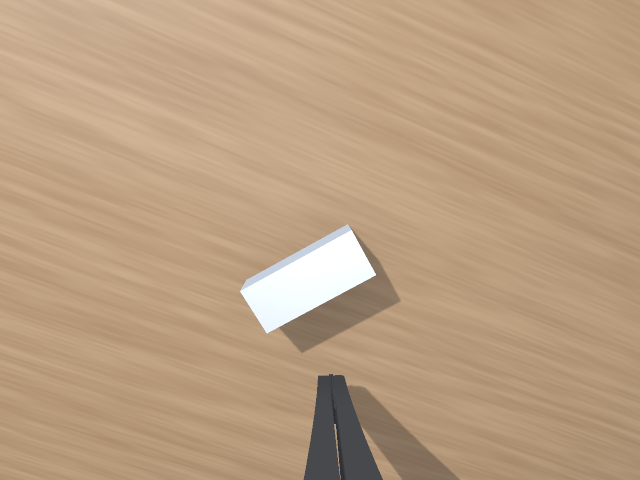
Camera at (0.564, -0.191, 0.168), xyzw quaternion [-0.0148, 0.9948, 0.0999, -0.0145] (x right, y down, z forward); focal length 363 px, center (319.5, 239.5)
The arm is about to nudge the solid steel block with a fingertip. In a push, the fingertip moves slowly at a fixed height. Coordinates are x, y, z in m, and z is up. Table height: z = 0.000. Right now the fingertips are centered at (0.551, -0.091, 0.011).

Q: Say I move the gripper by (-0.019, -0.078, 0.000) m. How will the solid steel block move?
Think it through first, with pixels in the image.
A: The push goes from (330, 381) to (379, 221).
In the image, it goes mostly up.
The center of mass is at (308, 277).
The push's line passes right of the center of mass.
Pushing up, right of the center of mass, turns it counterclockwise.
Answer: It slides, and turns counterclockwise by about 25° (seen from above).

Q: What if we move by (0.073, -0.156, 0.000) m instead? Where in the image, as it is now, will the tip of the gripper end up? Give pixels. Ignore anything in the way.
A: (157, 16)
